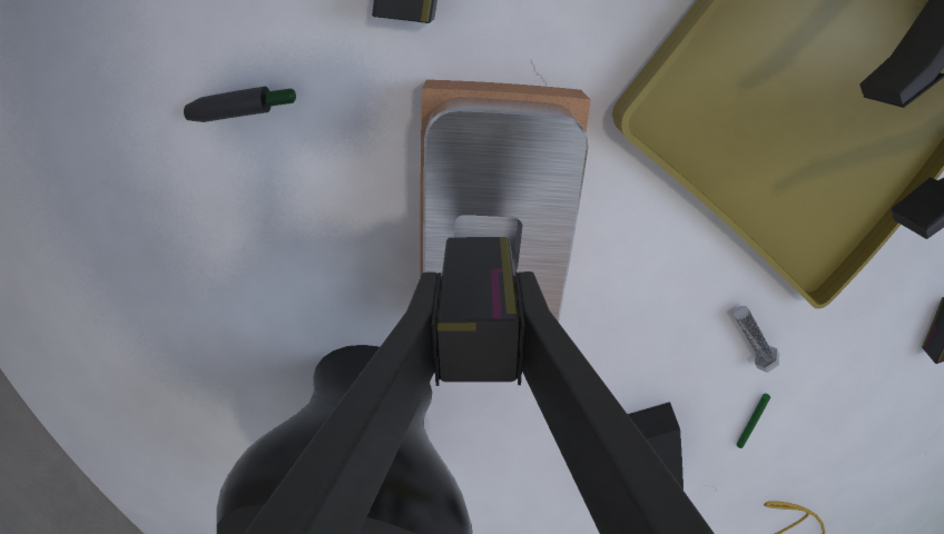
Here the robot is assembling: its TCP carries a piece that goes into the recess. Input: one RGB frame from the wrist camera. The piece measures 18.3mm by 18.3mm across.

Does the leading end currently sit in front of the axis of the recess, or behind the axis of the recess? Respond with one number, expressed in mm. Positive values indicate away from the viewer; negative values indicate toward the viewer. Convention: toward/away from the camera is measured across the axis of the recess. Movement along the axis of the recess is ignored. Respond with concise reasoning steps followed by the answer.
Leading end at (478, 264), recess at (486, 246)
Gap along the axis ≈ 17.9 mm
Pushed straight in, it lands at (477, 235)
Its miss has a component of 10.6 px toward the viewer
Scale that way ≈ 2.69 px/mm
Offset = 10.6 / 2.69 = 3.9 mm
Answer: -3.9
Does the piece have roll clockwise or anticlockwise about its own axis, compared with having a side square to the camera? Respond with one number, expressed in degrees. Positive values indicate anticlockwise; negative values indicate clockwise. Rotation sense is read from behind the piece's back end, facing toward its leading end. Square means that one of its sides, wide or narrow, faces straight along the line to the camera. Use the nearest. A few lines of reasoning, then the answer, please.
Across its leading end, its midline runs from (448, 264) to (507, 264)
Square to the camera, that would run from (448, 264) to (507, 264)
So it's rolled about 0°
Answer: 0
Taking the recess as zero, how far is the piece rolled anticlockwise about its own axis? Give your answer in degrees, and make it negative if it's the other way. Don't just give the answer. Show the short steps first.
Across its leading end, its midline runs from (448, 264) to (507, 264)
Matched to the recess, that would run from (448, 263) to (507, 266)
So it's rolled about 4° anticlockwise
Answer: +4
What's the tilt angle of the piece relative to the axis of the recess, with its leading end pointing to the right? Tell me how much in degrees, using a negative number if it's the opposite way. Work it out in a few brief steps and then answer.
Leading end at (478, 264)
30 mm back along its center line: (478, 324)
If it were straight, that would be at (478, 329)
The difference has a component of 0.5 px to the left
At about 4.12 px/mm, that's 0.5 / 4.12 = 0.1 mm
Its back end leans asin(0.1 / 30) = 0° that way
Answer: 0
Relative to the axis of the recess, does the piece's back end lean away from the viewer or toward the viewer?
toward
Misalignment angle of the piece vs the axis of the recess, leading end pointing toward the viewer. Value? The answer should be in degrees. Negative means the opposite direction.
-3
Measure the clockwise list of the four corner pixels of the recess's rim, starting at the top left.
(454, 214), (523, 217), (516, 275), (452, 272)
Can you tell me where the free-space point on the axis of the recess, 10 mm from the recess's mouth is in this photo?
(487, 262)
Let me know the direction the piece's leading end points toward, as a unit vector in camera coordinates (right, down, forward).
[0.01, -0.49, 0.87]
